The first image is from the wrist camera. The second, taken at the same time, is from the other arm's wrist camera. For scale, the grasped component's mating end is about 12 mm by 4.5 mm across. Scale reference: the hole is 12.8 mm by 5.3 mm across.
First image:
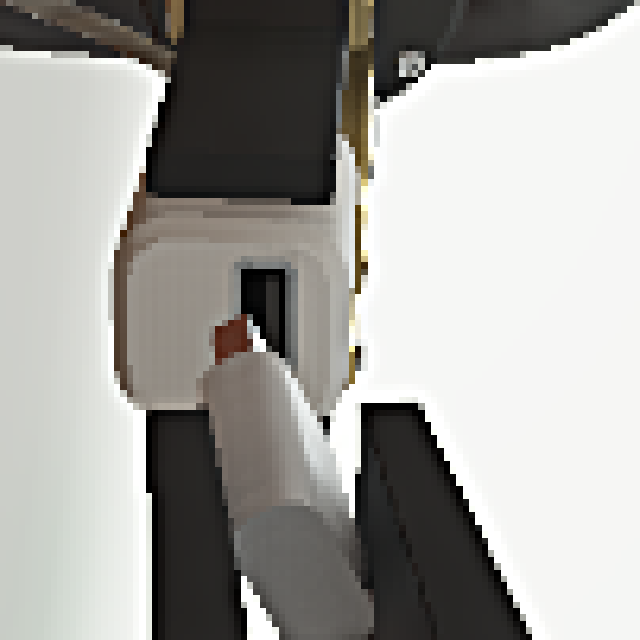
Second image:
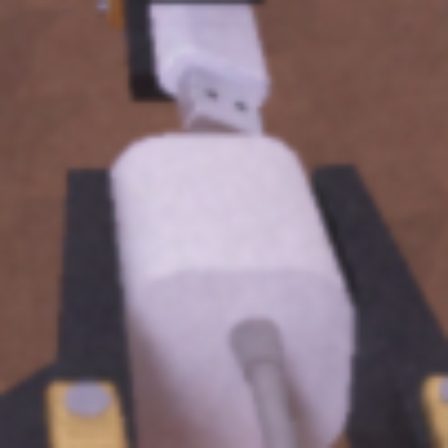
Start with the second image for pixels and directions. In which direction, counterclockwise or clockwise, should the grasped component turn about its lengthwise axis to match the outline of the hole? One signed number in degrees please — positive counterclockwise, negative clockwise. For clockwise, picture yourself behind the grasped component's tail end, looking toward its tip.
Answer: -27
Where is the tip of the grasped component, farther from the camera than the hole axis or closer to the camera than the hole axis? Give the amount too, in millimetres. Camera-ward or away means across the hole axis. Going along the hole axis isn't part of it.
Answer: farther, 1 mm
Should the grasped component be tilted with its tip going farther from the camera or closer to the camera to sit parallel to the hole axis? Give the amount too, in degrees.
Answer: closer, 11 deg
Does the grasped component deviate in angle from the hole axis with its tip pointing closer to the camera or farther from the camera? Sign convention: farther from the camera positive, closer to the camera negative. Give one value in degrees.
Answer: 11
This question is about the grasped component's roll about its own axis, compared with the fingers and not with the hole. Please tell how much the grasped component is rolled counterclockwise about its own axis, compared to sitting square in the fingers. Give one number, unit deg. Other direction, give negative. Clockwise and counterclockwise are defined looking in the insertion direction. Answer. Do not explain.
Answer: 28
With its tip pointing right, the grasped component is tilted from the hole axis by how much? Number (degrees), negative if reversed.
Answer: -3
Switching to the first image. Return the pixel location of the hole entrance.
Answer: (264, 318)
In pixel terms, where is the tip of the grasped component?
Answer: (253, 366)
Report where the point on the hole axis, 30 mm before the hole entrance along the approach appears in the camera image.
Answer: (242, 461)
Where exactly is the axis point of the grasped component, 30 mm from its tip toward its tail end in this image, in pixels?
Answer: (290, 527)
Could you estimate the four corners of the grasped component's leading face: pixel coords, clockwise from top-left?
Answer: (208, 330), (246, 311), (296, 400), (259, 419)
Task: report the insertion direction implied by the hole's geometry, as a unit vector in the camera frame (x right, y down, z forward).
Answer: [0.15, -0.30, 0.94]
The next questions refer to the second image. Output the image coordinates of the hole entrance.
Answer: (218, 189)
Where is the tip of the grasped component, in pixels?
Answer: (223, 134)
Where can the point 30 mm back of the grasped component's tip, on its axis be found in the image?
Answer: (203, 20)
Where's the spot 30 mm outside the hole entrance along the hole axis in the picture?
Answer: (194, 91)
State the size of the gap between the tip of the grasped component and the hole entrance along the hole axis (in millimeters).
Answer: 16 mm
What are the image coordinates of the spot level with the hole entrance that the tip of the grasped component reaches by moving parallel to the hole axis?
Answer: (237, 189)
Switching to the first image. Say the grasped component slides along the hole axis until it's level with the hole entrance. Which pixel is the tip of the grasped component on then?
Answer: (263, 297)
